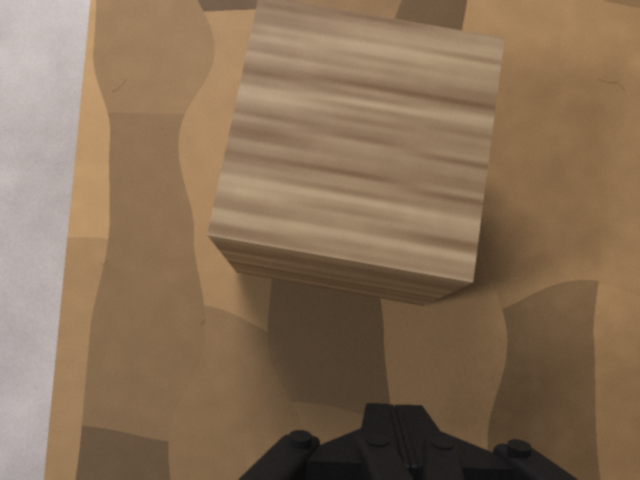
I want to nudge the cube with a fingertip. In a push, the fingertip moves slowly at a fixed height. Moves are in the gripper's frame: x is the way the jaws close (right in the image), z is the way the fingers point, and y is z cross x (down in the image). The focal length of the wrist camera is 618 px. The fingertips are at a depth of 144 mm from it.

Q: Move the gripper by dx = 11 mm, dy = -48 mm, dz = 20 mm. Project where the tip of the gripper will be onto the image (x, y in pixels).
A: [440, 223]

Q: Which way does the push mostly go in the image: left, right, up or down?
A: up

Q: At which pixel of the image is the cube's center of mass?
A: [351, 171]

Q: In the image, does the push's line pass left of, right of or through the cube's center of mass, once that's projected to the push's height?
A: Right of it

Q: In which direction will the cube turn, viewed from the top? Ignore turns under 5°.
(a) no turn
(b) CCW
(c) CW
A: b
